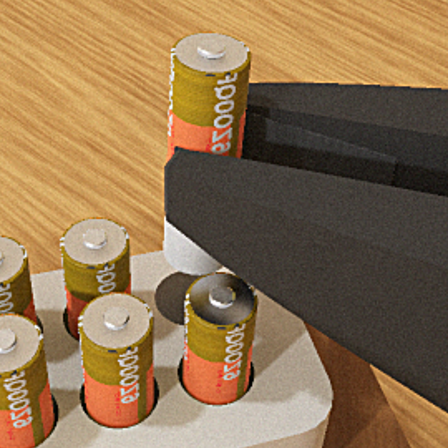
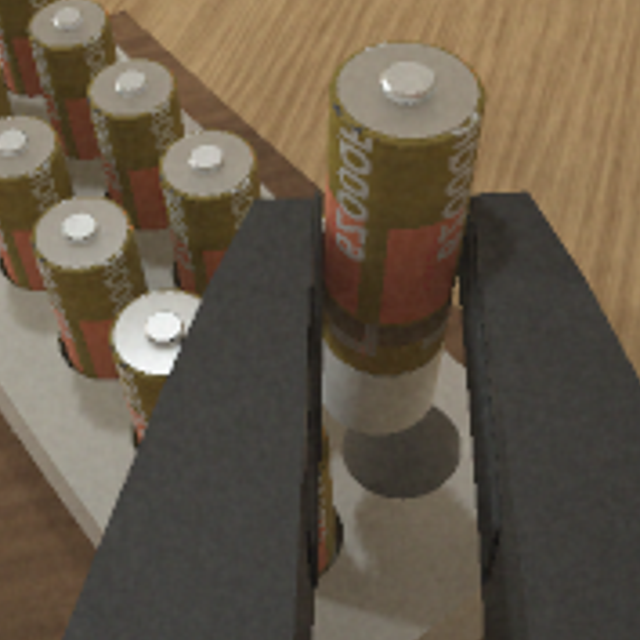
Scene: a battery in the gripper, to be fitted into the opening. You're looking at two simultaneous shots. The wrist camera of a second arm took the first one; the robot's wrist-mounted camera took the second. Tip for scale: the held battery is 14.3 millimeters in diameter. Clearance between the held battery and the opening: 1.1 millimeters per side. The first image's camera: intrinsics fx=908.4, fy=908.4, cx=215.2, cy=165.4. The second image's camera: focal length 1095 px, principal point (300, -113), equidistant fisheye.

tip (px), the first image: (197, 251)
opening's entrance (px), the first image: (190, 297)
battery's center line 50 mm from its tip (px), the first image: (211, 52)
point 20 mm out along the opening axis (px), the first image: (192, 238)
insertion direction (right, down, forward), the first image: [-0.04, 0.73, 0.68]
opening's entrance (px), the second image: (401, 447)
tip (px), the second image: (376, 386)
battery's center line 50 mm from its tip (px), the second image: (408, 88)
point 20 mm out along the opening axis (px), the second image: (405, 371)
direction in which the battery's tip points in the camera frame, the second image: [-0.01, 0.85, 0.53]
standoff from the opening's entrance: 21 mm
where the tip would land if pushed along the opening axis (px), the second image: (376, 464)
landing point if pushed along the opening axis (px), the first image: (194, 312)
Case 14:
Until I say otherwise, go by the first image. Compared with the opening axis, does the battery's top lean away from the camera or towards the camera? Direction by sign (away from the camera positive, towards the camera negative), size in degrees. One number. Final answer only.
3
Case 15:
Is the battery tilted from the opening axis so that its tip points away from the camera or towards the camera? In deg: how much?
towards, 3°
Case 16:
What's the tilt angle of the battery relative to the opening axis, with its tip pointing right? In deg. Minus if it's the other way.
-1
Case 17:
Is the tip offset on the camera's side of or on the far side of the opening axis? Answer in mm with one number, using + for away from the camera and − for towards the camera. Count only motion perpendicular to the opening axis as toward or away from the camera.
-4
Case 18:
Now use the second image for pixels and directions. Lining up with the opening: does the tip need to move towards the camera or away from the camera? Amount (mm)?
away, 3 mm
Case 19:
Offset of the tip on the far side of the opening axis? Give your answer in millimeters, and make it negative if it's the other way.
-3
